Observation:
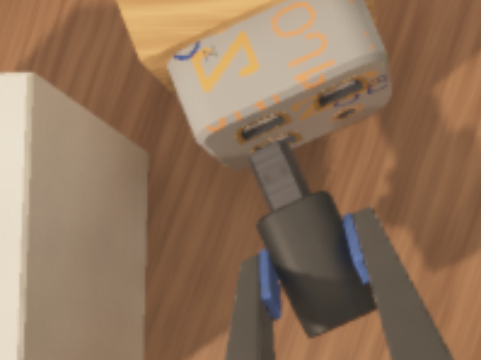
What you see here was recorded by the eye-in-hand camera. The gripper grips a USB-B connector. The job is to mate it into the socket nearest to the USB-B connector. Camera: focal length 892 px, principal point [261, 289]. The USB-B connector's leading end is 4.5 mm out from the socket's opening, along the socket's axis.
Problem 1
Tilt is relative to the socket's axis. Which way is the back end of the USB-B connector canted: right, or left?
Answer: It's canted right.

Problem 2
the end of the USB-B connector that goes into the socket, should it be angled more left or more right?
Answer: right

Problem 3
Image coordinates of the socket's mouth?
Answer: [262, 126]

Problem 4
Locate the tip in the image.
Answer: [267, 150]

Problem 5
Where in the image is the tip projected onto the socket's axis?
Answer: [270, 148]

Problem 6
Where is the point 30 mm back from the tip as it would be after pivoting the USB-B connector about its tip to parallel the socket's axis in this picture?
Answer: [327, 299]

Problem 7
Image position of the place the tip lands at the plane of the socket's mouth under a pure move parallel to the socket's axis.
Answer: [258, 128]
